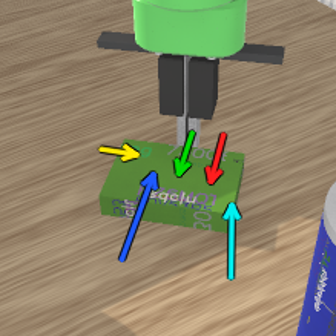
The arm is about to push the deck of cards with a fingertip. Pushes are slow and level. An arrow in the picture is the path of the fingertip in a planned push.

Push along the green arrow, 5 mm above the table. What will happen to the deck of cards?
It slides along with almost no turn.
